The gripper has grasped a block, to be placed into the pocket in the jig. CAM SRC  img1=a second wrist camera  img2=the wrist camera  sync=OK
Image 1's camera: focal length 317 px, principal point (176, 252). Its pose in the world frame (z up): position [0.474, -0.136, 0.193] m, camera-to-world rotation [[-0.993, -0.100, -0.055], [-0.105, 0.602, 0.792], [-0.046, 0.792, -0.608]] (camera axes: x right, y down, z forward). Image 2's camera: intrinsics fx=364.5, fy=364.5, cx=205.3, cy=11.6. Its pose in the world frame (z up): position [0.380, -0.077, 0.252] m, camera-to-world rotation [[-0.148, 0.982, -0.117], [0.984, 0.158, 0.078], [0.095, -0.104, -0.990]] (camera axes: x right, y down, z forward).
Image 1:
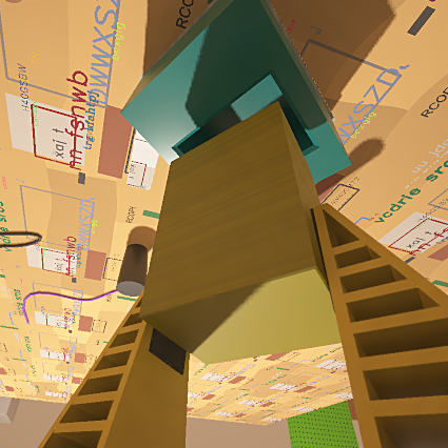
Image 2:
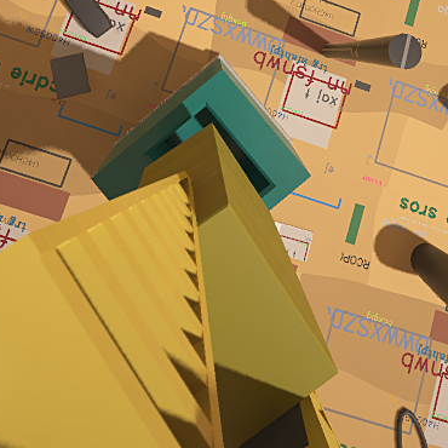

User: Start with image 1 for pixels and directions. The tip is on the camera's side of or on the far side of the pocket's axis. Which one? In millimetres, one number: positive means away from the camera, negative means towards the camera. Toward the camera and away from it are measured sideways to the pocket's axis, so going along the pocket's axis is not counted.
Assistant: -0.5
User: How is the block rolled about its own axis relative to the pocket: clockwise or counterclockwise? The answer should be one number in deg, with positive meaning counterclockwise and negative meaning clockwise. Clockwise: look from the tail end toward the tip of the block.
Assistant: -7
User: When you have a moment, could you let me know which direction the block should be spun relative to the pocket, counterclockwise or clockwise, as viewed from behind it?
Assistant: Counterclockwise
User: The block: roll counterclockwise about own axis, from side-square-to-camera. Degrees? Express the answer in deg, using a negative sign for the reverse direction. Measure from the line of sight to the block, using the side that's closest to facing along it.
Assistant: 25
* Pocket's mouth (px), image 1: (243, 147)
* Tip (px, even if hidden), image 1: (240, 166)
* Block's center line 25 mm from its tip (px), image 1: (241, 202)
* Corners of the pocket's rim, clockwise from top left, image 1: (176, 148), (270, 75), (314, 146), (223, 199)
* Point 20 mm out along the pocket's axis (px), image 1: (243, 169)
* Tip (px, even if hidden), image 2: (208, 190)
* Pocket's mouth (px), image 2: (208, 170)
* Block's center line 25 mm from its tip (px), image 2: (210, 217)
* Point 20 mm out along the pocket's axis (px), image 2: (208, 188)
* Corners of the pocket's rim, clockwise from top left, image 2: (146, 155), (205, 106), (271, 185), (212, 234)
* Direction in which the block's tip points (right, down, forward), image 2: [-0.04, 0.05, 1.00]
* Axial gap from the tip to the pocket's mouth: 18.2 mm
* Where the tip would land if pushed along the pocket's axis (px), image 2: (208, 173)
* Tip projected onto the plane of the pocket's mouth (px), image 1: (240, 146)
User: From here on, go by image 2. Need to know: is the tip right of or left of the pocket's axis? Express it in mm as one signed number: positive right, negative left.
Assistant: -0.3
